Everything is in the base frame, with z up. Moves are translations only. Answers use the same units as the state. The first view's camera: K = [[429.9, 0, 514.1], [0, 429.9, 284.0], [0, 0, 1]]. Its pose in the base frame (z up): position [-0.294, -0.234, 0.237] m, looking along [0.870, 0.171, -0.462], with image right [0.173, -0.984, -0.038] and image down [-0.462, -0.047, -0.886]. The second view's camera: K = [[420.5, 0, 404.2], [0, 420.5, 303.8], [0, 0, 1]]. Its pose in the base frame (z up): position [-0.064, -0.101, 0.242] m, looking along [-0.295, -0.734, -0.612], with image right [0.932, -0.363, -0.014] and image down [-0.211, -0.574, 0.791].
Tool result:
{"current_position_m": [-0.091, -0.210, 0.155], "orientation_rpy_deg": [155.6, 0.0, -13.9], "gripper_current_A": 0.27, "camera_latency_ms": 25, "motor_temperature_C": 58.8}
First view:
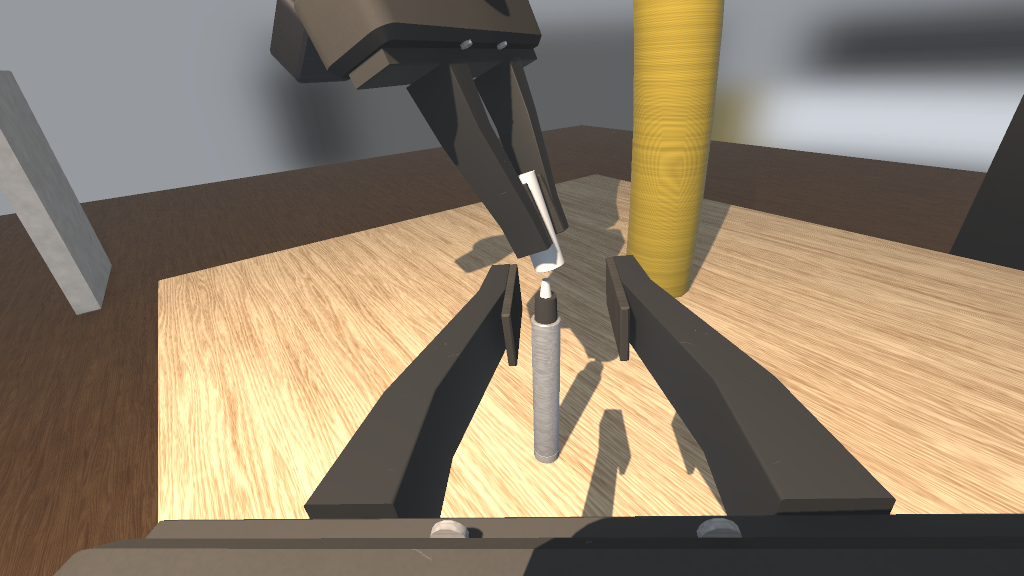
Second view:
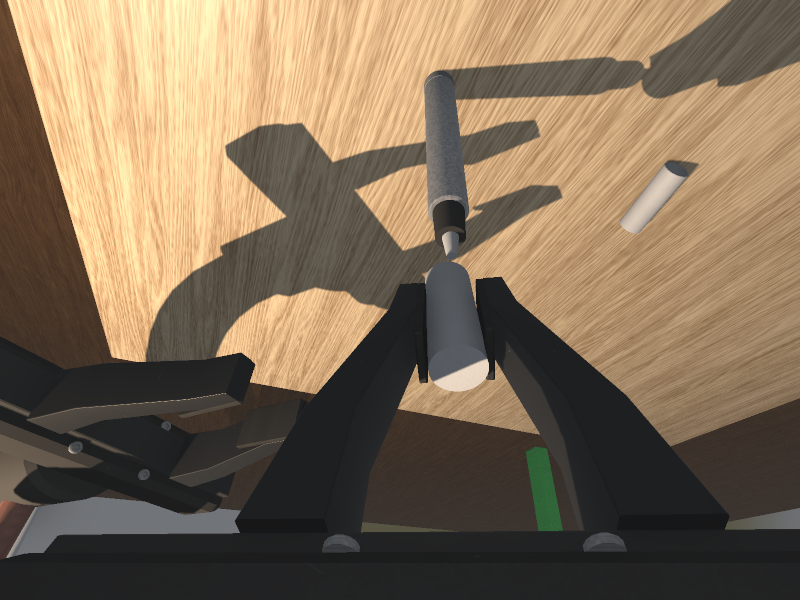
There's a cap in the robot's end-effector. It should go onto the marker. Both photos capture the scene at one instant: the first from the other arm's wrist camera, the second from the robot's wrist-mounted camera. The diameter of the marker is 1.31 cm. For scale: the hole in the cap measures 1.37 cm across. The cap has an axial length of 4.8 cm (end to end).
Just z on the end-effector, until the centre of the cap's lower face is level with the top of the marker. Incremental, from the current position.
[0.000, 0.000, -0.009]
